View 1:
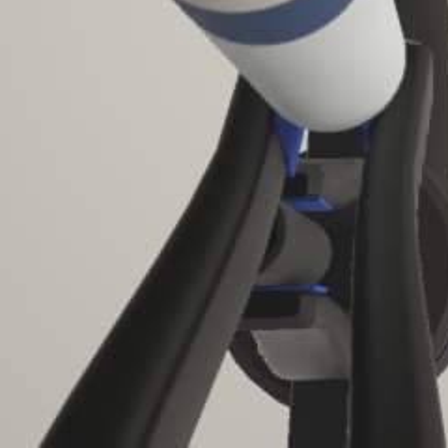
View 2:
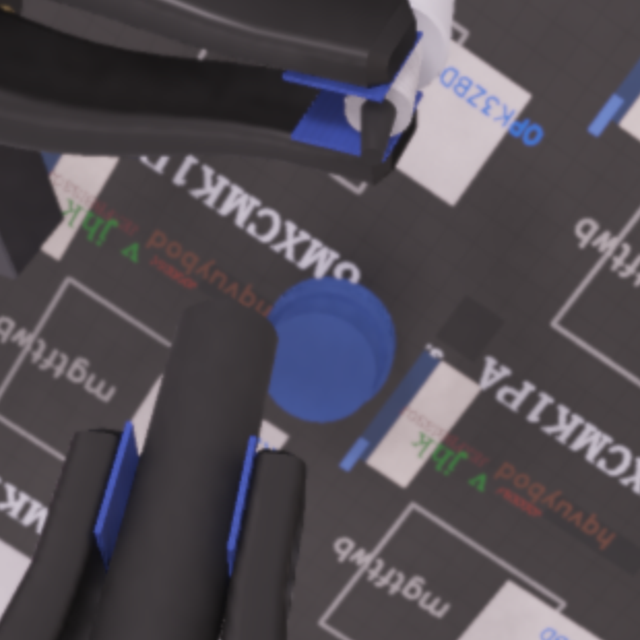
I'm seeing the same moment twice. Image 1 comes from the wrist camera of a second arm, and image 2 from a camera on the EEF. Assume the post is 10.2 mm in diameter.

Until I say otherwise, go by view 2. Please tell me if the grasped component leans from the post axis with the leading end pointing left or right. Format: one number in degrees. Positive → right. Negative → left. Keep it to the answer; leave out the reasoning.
0

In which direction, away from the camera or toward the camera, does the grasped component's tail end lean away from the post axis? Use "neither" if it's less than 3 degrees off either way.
neither

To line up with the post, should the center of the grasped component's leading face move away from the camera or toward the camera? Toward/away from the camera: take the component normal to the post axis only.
Toward
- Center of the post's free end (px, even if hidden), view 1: [354, 99]
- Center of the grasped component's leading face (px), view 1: [241, 232]
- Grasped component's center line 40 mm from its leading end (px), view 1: [288, 251]
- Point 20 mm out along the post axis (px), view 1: [368, 125]
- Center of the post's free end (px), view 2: [371, 157]
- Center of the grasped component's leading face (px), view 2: [228, 331]
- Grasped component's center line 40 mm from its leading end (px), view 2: [161, 613]
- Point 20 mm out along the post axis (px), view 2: [355, 269]
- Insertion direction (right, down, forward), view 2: [0.10, -0.75, 0.65]
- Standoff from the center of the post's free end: 17.4 mm
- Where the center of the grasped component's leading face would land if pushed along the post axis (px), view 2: [250, 238]
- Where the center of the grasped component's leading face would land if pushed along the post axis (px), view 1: [213, 221]

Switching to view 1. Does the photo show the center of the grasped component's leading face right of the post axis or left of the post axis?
Left

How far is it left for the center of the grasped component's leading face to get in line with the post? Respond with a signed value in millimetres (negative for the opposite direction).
-18.2
